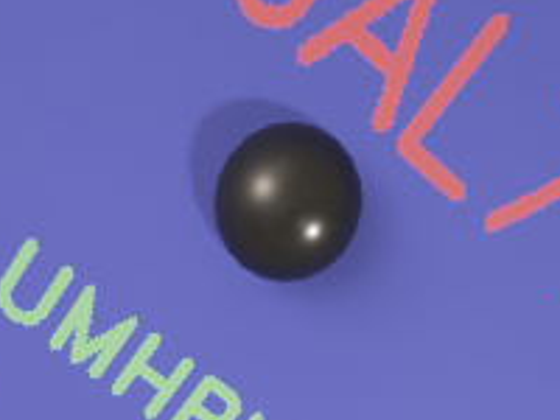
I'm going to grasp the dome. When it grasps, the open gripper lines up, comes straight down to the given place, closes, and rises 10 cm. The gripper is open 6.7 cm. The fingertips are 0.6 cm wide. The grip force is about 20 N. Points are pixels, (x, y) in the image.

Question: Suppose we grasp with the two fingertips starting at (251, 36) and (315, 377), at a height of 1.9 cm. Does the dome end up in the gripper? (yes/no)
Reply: no
